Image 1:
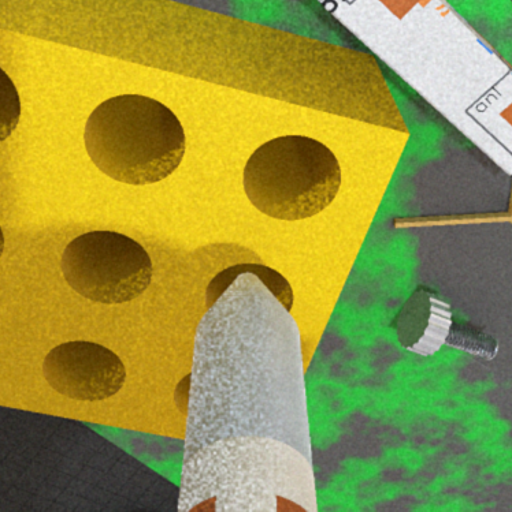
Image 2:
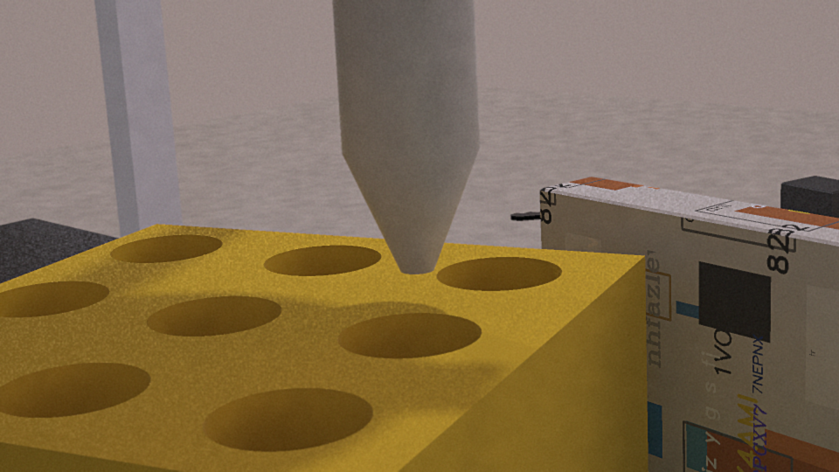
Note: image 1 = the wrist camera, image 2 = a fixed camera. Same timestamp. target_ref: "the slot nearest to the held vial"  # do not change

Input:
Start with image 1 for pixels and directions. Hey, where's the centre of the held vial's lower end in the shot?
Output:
[247, 282]
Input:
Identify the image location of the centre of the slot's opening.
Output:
[249, 299]
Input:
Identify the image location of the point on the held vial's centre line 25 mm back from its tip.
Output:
[247, 343]
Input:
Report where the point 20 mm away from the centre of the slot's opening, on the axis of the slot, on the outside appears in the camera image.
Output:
[249, 346]
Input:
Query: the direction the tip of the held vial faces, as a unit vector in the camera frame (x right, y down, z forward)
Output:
[0.00, -0.48, 0.88]
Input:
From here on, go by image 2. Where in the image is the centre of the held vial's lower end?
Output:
[417, 270]
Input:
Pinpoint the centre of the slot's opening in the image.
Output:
[409, 334]
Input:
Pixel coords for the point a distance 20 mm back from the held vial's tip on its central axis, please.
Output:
[411, 166]
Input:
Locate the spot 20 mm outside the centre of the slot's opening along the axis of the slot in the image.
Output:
[403, 228]
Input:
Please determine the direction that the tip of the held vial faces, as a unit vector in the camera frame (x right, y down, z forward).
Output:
[0.05, 0.97, 0.22]
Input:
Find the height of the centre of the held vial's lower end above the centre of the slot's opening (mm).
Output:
8.6
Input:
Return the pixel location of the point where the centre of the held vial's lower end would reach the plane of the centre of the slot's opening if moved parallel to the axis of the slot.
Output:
[419, 313]
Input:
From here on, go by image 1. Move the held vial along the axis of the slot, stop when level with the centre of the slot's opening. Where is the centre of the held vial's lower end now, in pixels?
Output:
[247, 263]
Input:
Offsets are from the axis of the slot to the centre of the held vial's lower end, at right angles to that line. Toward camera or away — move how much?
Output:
13.1 mm away from the camera.
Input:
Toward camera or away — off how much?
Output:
13.1 mm toward the camera.
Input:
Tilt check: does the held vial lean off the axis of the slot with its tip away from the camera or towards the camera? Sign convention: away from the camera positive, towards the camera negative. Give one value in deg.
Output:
1
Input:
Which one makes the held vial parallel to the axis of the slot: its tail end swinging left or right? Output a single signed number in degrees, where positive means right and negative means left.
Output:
0
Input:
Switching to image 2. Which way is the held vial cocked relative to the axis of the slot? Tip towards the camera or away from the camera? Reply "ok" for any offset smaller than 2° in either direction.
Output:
ok
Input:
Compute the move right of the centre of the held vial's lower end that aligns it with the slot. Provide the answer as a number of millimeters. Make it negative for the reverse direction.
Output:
-2.1
